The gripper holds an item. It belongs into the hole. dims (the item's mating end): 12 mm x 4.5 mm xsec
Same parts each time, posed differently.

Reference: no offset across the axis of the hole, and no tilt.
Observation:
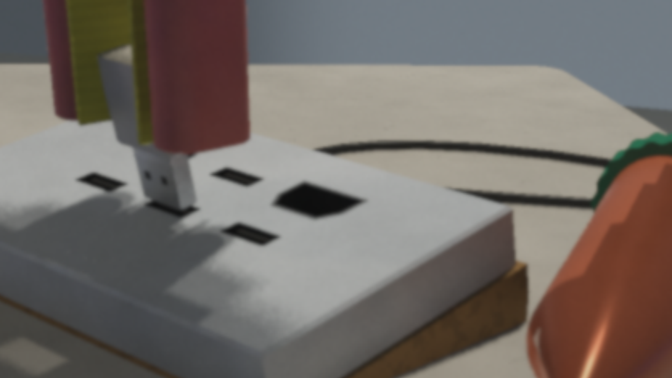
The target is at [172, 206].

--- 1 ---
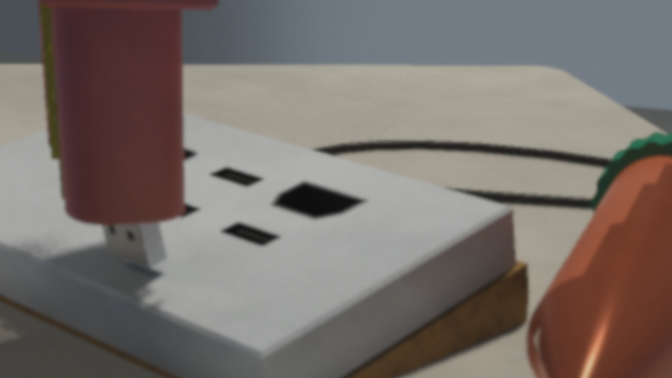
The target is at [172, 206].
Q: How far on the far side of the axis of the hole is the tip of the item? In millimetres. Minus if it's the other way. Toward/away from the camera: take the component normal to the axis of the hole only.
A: -25
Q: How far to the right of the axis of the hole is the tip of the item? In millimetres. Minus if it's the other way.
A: -8
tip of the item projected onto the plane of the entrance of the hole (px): [140, 266]

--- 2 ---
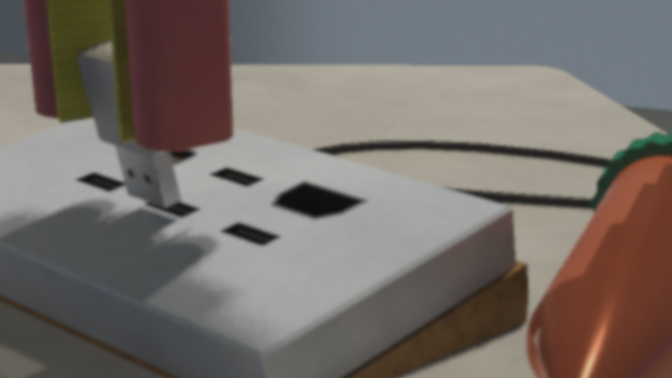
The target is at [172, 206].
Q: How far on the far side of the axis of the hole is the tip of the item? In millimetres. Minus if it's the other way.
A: -2
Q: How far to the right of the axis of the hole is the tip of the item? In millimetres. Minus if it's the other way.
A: -3
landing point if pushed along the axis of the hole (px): [158, 212]

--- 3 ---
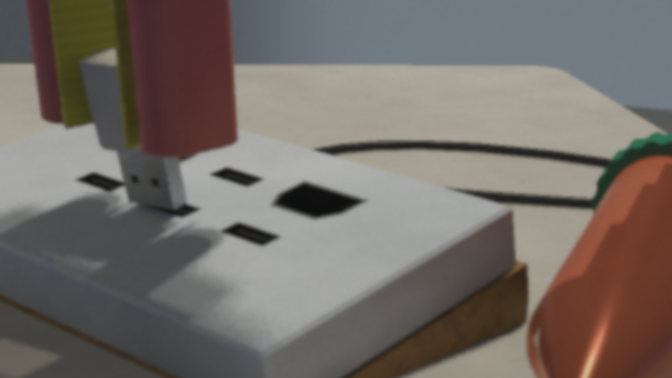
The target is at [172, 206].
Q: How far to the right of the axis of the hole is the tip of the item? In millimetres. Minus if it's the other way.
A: -3
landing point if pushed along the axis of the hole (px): [159, 208]

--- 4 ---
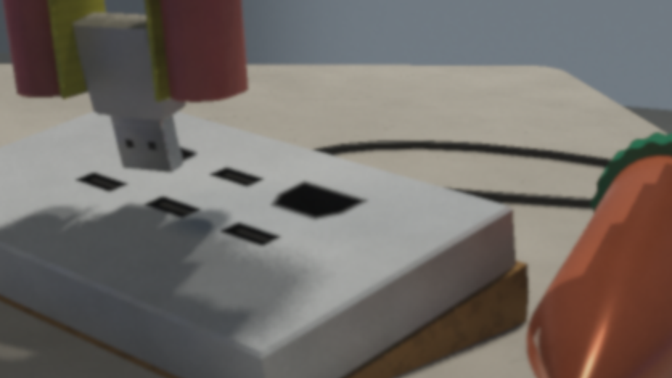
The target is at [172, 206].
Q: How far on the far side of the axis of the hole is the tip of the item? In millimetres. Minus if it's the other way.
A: 4
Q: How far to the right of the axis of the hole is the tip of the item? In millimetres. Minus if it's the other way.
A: -2
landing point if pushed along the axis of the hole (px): [160, 200]

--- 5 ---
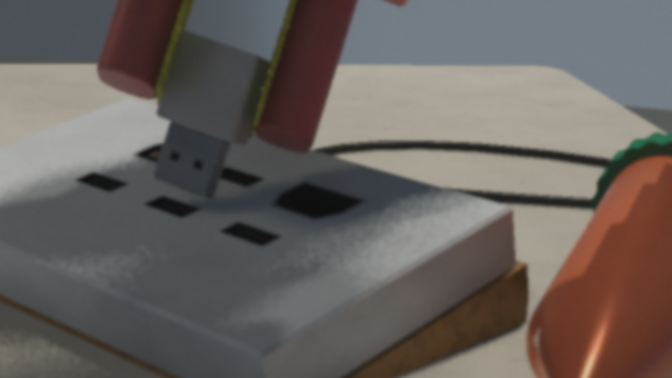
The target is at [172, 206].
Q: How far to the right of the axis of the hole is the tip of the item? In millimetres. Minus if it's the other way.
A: 3
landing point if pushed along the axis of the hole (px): [186, 205]

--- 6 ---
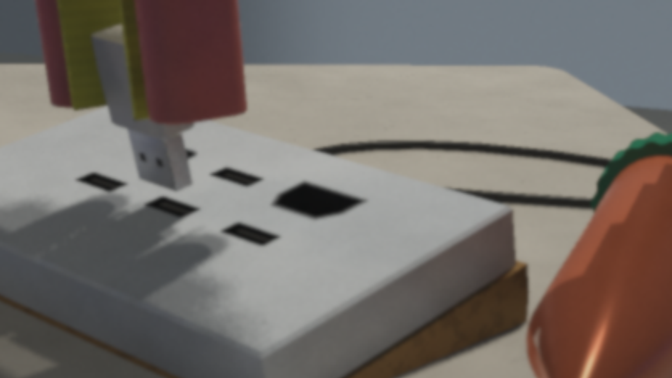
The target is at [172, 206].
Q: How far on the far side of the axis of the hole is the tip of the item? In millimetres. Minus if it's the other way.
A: 0
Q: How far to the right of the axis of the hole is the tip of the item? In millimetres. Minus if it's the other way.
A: 0
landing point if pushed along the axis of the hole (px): [171, 206]

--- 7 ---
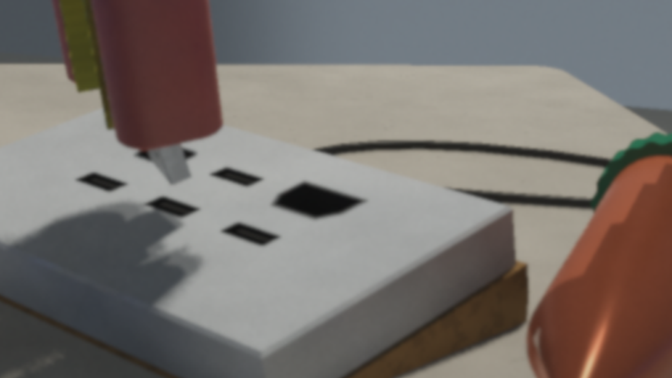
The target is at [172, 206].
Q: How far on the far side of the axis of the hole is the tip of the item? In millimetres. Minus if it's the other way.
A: -1
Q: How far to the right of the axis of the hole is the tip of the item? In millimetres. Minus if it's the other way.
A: 2
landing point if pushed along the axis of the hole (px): [180, 207]
